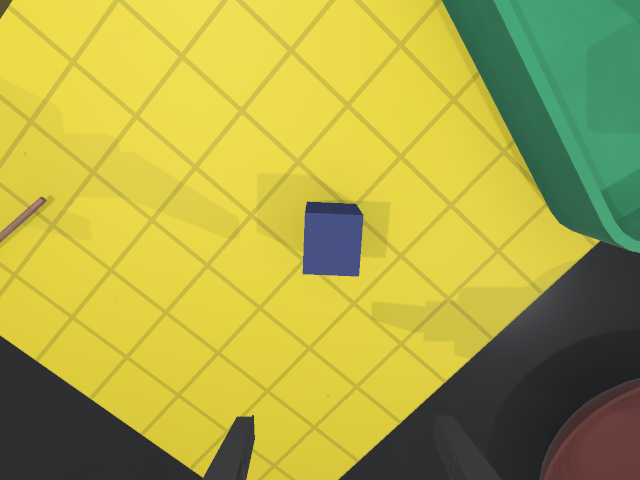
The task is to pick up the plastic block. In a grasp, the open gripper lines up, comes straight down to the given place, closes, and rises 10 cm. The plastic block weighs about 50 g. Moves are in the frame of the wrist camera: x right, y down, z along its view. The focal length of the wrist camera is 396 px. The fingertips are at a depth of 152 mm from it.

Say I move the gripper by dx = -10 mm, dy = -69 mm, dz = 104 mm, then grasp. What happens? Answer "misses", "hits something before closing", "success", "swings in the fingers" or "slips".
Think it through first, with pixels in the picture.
Open fingertips: (265, 244) and (372, 244)
Their height above the table: 19 mm
Way in: clear.
The fingers overlap it by 26 mm from their tips.
Width at the pads: 33 mm
Once gripped, the pads press on it head-on.
Weight: about 50 g
Center of mass: (331, 236), 6 mm horizontally from the middle of where it's gripped
The pads can hold that.
Answer: success
